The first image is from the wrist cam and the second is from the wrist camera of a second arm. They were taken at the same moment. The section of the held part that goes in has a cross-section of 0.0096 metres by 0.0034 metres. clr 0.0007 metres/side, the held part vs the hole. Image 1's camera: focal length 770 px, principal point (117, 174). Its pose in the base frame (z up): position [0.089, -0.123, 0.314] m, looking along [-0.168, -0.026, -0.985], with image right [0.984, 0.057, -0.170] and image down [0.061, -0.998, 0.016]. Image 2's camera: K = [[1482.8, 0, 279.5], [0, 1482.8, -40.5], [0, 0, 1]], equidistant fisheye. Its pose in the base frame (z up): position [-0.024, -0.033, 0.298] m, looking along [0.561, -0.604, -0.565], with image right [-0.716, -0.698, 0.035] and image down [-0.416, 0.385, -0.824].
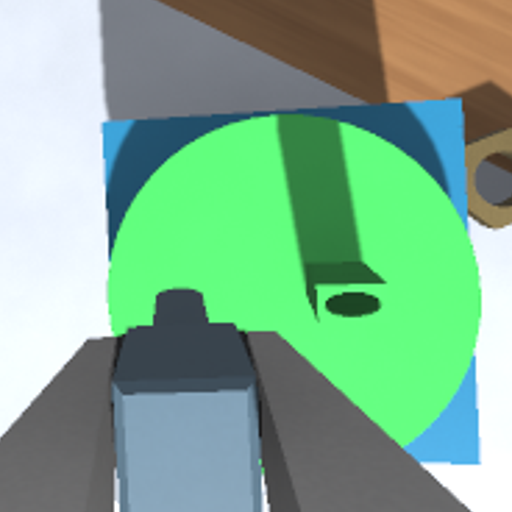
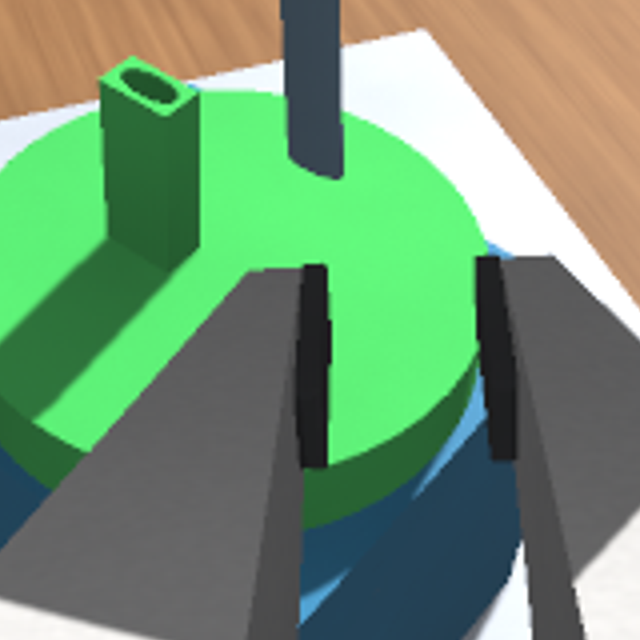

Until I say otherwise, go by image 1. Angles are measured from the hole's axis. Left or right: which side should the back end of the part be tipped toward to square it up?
Left

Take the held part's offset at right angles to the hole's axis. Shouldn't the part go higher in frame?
No

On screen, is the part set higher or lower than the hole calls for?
higher

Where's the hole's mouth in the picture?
(352, 303)

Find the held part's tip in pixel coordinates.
(179, 295)

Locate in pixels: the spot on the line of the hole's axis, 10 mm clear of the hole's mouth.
(359, 313)

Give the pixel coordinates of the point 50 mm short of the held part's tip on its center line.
(182, 356)

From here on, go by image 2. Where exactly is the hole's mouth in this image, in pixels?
(148, 85)

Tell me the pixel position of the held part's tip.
(315, 168)

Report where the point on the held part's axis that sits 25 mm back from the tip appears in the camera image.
(310, 20)

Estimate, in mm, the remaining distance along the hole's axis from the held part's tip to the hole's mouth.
5.4 mm

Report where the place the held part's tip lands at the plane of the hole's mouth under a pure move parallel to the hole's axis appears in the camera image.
(314, 196)

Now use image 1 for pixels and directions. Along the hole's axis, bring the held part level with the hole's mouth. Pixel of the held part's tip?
(181, 291)

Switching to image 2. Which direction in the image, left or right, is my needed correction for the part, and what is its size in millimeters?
Left, 25.0 mm
